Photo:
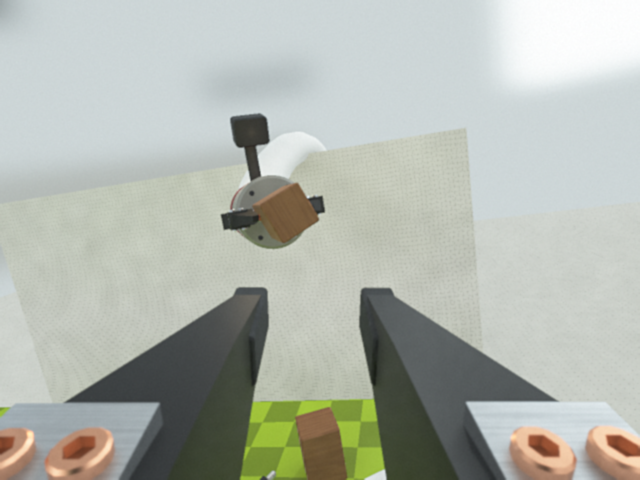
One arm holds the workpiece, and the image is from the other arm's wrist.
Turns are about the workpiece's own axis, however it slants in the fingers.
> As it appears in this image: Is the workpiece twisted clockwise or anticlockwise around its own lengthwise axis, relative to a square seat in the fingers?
Anticlockwise
